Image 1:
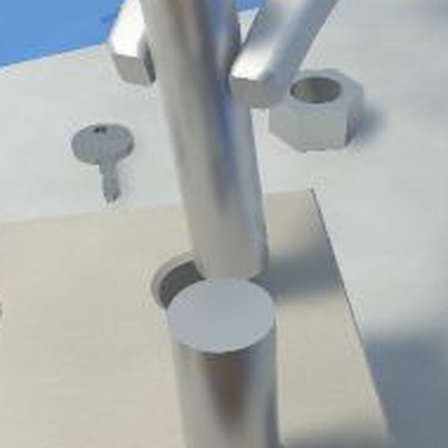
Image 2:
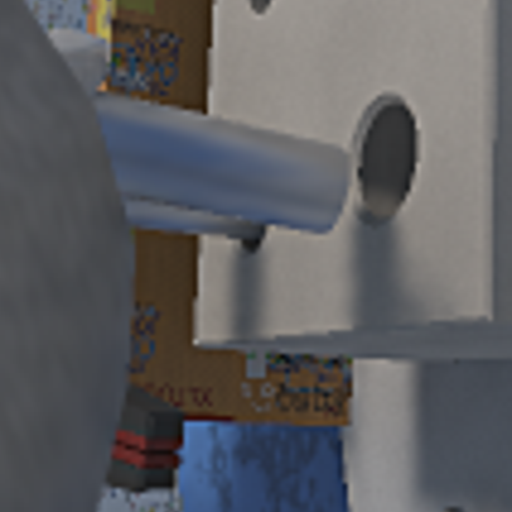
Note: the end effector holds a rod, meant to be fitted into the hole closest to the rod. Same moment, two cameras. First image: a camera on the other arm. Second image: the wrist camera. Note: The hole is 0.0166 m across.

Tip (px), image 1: [232, 257]
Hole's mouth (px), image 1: [205, 283]
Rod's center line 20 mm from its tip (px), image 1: [215, 161]
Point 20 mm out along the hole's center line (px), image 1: [196, 189]
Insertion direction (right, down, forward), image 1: [0.02, 0.74, 0.68]
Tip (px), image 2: [328, 189]
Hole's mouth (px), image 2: [380, 159]
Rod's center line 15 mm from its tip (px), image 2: [227, 168]
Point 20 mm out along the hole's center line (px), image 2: [250, 139]
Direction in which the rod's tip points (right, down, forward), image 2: [0.90, 0.20, 0.38]
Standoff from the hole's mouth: 6.9 mm
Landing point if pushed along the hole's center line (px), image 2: [371, 195]
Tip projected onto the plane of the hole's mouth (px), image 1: [234, 287]
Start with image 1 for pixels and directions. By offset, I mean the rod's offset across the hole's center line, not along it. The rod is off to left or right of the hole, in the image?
Right
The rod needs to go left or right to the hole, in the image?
Left
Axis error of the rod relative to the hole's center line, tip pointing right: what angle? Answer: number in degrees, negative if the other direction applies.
+4
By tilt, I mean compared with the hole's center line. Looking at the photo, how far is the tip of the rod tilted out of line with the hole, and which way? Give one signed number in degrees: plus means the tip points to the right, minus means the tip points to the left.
4°
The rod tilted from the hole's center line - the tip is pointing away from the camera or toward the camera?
Away
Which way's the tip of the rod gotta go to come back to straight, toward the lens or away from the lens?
Toward
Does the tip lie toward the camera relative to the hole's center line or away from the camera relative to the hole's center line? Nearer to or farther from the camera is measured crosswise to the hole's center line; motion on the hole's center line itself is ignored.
Toward
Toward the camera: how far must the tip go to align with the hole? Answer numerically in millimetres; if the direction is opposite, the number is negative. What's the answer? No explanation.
-1.9
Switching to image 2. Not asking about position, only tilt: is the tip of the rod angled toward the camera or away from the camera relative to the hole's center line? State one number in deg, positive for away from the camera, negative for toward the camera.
-4
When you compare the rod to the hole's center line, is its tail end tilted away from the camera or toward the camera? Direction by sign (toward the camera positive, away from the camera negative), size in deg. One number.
-4
